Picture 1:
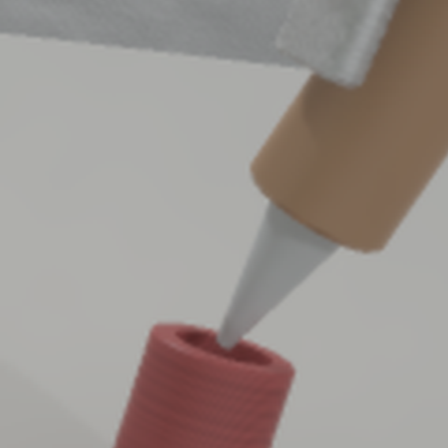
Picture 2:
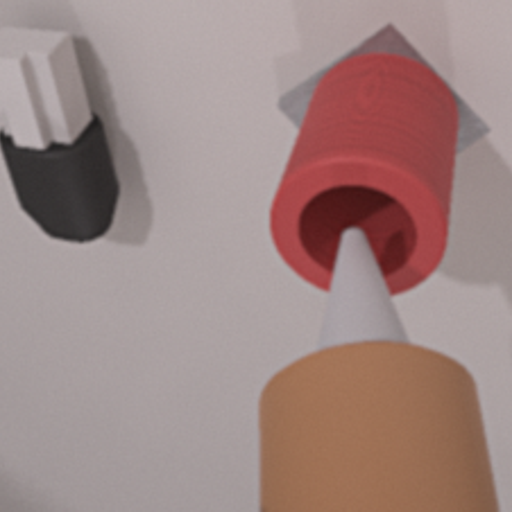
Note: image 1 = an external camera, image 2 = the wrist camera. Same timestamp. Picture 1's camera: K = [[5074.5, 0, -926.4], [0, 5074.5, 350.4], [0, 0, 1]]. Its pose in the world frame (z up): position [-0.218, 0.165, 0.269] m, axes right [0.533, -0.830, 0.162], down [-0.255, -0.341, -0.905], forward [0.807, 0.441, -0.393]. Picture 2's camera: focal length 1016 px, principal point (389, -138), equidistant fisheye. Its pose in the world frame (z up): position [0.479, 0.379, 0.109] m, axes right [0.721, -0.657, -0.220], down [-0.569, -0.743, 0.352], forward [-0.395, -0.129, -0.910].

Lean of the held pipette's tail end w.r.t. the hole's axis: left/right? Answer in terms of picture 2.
Right

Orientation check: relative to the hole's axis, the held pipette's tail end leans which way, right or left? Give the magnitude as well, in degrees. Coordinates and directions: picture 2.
Right, 13.1°

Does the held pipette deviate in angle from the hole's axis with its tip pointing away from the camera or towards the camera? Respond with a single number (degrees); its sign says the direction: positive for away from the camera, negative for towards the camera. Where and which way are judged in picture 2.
-9.1

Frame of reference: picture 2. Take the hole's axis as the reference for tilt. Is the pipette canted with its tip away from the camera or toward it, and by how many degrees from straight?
Tip toward the camera, 9.1°
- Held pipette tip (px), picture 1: (223, 343)
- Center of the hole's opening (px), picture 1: (224, 347)
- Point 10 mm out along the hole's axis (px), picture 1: (246, 277)
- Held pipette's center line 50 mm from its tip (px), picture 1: (434, 33)
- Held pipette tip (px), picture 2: (353, 236)
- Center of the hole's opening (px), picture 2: (357, 233)
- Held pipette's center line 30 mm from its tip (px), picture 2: (375, 471)
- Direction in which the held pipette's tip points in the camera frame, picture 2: [-0.09, -0.44, 0.89]
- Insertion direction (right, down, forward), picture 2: [0.11, -0.26, 0.96]
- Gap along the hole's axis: 0.5 mm
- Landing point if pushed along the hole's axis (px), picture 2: (354, 233)
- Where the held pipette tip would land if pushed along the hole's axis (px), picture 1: (222, 347)

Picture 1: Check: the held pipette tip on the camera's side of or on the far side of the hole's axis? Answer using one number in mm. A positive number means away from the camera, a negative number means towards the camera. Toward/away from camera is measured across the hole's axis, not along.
-0.2
